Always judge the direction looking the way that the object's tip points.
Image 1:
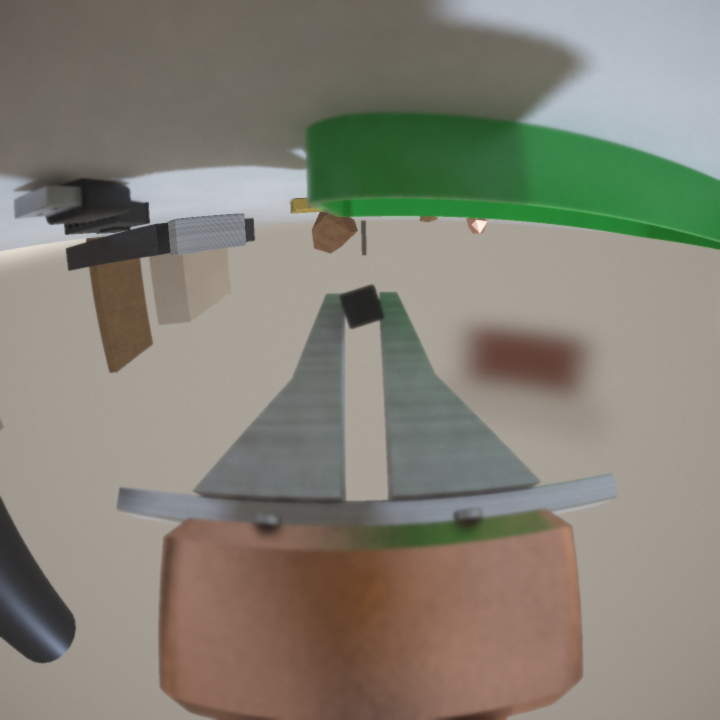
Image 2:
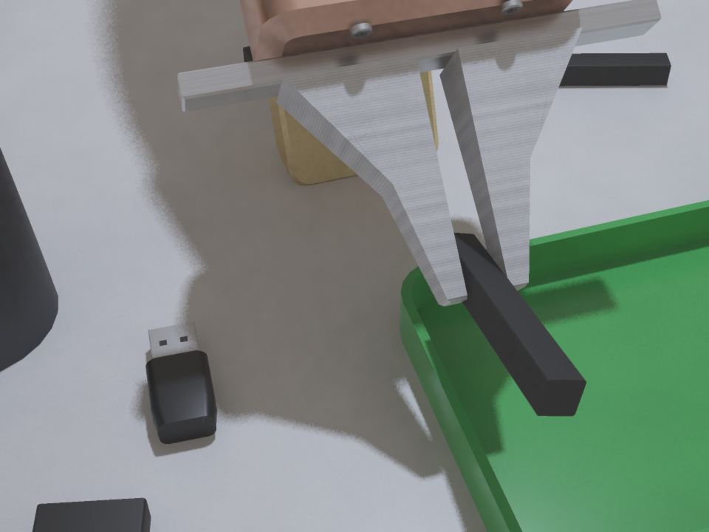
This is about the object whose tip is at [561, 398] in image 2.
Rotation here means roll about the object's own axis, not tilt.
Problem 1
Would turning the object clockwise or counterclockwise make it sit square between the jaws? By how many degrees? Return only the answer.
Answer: clockwise, 16°

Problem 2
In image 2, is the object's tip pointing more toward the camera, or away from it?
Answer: toward

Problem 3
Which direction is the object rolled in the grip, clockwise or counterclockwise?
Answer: counterclockwise
